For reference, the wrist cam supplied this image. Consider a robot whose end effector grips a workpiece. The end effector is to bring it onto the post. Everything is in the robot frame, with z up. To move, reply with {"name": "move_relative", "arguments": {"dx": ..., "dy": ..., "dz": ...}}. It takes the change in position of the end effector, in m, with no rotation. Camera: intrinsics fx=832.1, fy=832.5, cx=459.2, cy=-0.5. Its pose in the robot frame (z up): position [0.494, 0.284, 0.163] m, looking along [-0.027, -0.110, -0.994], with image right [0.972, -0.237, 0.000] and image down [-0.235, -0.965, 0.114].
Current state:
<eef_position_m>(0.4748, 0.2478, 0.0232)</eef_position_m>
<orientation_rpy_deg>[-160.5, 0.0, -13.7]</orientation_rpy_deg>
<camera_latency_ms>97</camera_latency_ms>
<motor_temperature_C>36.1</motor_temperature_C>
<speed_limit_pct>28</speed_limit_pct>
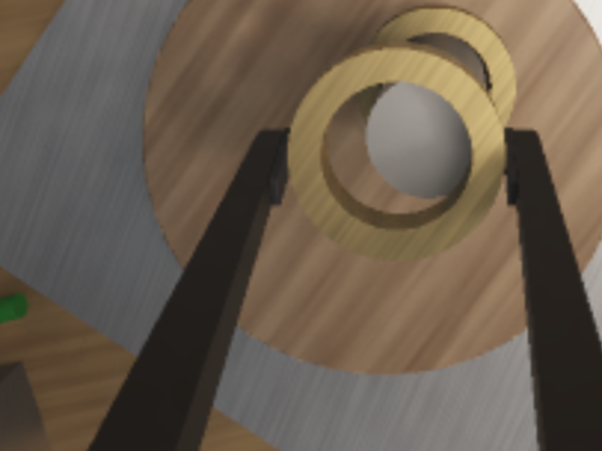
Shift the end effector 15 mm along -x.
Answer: {"name": "move_relative", "arguments": {"dx": -0.0150, "dy": 0.0000, "dz": 0.0000}}

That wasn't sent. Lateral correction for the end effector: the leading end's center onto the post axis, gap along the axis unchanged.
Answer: {"name": "move_relative", "arguments": {"dx": 0.0051, "dy": -0.0007, "dz": 0.0000}}

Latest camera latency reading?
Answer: 97 ms
